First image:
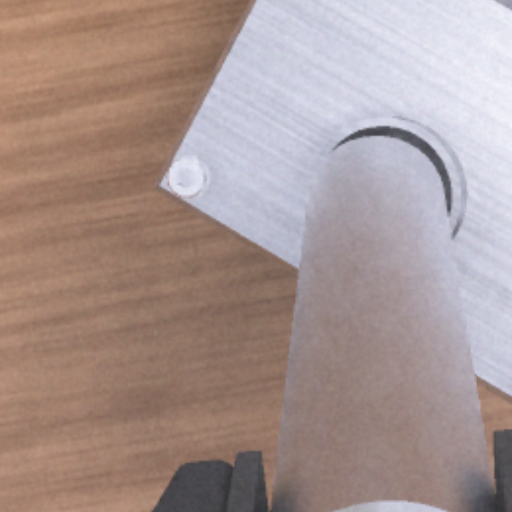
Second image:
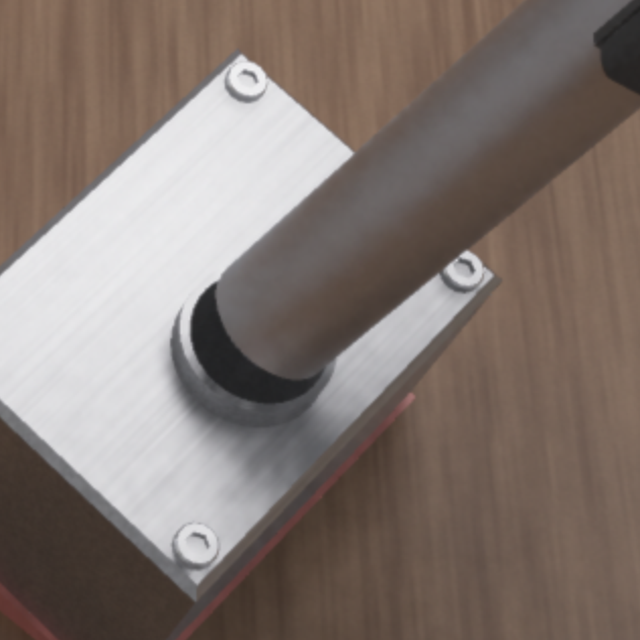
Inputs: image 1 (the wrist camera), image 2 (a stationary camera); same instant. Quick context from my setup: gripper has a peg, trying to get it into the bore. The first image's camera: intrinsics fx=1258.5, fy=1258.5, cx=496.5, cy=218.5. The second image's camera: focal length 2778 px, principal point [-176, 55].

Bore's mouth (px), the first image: [383, 196]
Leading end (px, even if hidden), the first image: [376, 196]
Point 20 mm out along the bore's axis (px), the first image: [350, 204]
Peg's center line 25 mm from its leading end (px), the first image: [378, 261]
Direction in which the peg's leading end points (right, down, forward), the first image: [-0.10, -0.37, 0.92]
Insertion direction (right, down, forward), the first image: [0.14, -0.08, 0.99]
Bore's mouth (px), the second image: [259, 337]
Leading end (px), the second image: [265, 325]
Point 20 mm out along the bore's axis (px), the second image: [297, 281]
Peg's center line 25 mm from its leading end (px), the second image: [365, 239]
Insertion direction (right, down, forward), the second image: [-0.15, 0.50, 0.86]
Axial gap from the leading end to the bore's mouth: 4.2 mm
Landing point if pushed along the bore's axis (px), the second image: [257, 337]
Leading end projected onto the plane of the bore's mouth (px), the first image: [382, 194]
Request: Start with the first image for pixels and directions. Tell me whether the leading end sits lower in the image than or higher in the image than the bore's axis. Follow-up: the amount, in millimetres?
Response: 0.2 mm higher
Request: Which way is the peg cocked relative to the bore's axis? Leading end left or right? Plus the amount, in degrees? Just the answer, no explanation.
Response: 13.3° left
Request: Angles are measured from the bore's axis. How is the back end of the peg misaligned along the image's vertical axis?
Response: Tilted down
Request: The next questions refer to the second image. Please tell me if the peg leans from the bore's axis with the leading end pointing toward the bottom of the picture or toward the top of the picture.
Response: Down
